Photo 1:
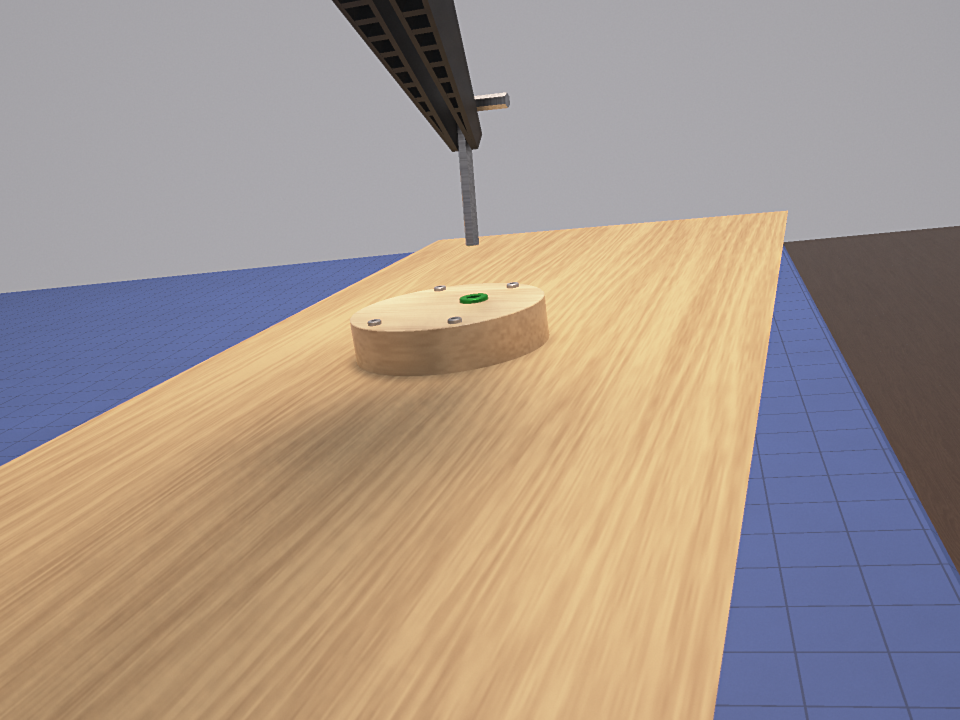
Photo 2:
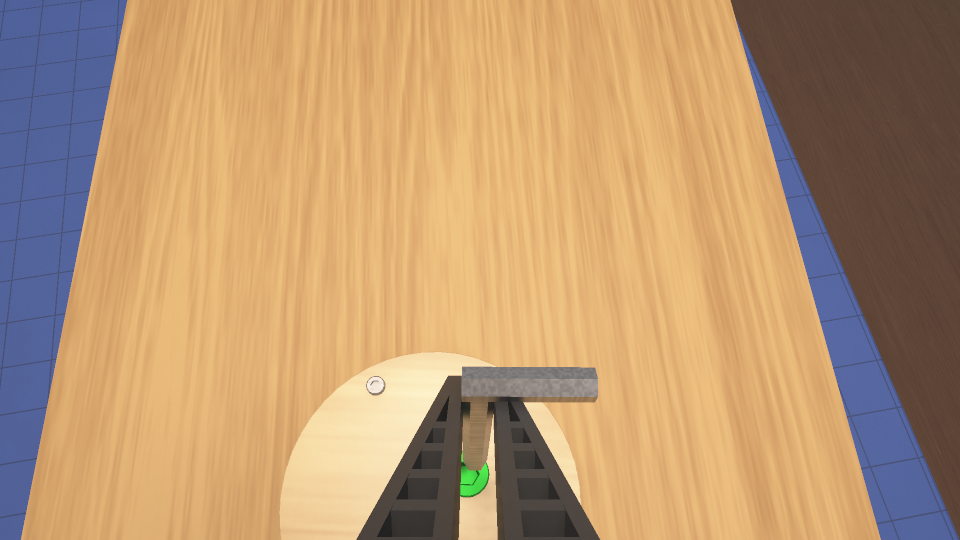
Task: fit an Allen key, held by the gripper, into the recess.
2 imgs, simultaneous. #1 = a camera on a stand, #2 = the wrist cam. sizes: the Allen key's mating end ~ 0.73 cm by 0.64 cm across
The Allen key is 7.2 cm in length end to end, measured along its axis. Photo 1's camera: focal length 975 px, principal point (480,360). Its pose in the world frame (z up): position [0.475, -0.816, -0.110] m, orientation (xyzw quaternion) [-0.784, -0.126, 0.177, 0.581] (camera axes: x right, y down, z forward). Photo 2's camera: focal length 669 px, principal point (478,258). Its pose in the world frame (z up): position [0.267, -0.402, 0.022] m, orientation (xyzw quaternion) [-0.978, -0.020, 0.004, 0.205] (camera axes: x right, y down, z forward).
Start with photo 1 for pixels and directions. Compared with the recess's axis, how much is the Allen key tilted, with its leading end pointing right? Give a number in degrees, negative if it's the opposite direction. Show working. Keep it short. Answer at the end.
Leading end at (472,245)
50 mm back along its center line: (464,143)
If it were straight, that would be at (458,144)
The difference has a component of 5.7 px right
At about 2.04 px/mm, that's 5.7 / 2.04 = 2.8 mm
Its back end leans asin(2.8 / 50) = 3° that way, so its leading end points left
Final answer: -3
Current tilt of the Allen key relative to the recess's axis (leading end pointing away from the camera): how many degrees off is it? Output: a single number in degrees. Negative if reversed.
-5
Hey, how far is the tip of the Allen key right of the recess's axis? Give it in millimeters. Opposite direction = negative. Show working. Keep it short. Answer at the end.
Leading end at (472,245), recess at (473,296)
Gap along the axis ≈ 25.7 mm
Pushed straight in, it lands at (479,295)
Its miss has a component of 5.8 px right
Scale that way ≈ 1.97 px/mm
Offset = 5.8 / 1.97 = 2.9 mm
Final answer: 2.9
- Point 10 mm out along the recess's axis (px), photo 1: (470,277)
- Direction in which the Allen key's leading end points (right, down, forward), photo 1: [0.08, 0.98, 0.18]
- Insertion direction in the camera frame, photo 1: [0.13, 0.96, 0.26]
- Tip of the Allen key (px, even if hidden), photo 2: (474,459)
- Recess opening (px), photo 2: (466,473)
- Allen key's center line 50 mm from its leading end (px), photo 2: (477,410)
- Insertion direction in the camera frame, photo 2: [0.00, 0.40, 0.92]
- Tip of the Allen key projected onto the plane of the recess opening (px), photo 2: (475,469)
